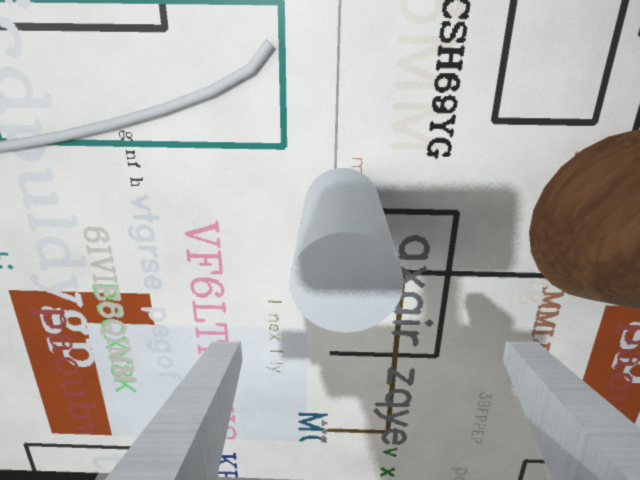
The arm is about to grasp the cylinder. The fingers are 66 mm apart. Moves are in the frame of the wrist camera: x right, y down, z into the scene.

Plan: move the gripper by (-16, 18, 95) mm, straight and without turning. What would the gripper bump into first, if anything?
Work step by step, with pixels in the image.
Path of the gripper's tip: (371, 350) to (312, 338)
Height above the table: 103 mm to 23 mm
Nothing is in the way.
Answer: Nothing

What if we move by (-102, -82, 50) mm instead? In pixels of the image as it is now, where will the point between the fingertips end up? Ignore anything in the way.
(76, 91)

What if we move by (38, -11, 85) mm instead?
(433, 276)

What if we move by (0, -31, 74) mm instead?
(351, 231)

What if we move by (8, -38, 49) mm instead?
(377, 211)

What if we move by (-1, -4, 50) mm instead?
(353, 303)

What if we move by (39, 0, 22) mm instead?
(491, 331)

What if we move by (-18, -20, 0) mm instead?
(302, 269)
